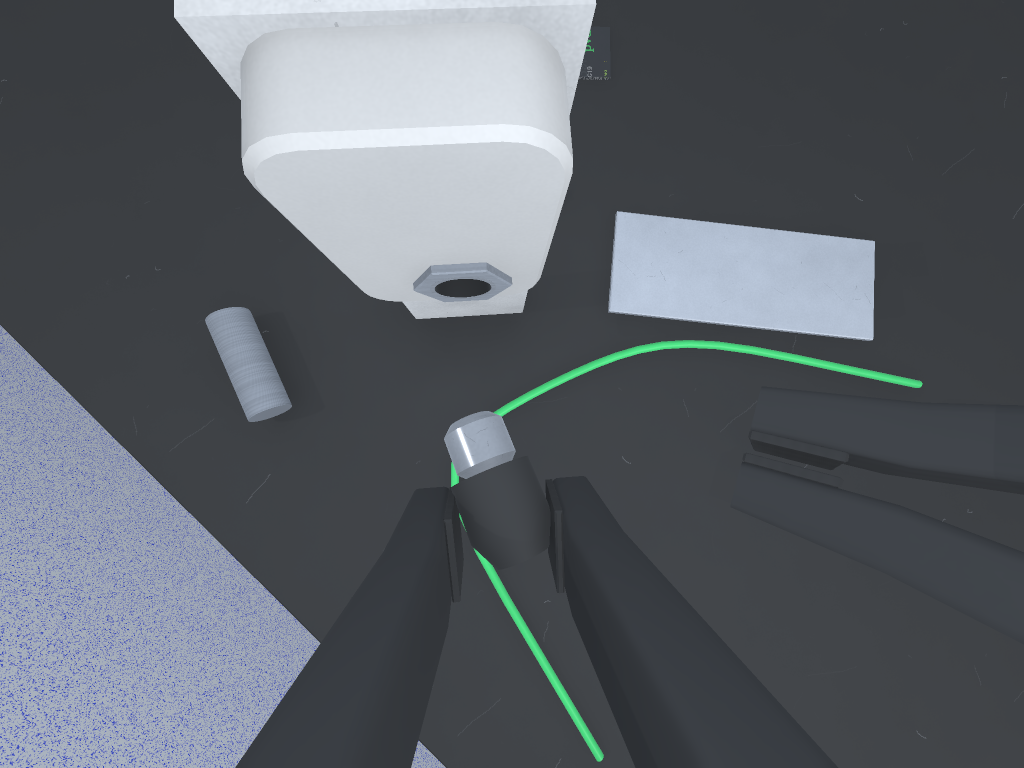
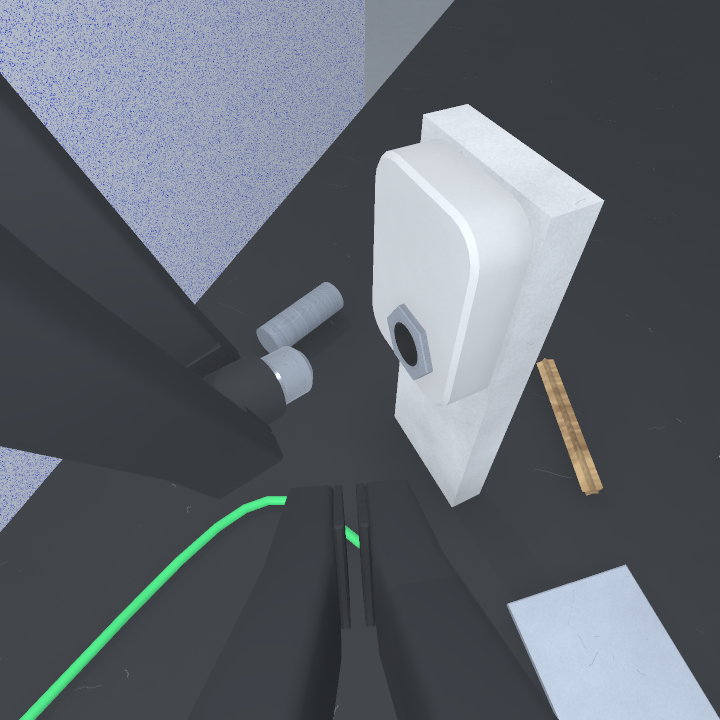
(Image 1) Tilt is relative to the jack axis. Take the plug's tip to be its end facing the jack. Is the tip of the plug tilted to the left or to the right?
The tip is tilted to the left.
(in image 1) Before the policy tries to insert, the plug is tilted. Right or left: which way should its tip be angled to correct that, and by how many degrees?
Right, 17 degrees
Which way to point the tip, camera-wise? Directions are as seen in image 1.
Toward the camera.
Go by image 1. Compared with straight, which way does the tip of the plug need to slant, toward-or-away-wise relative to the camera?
Toward the camera
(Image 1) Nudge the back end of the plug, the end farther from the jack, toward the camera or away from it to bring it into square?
Away from it
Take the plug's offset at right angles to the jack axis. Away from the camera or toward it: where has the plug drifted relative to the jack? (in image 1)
Toward it
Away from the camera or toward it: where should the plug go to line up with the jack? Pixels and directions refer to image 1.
Away from it
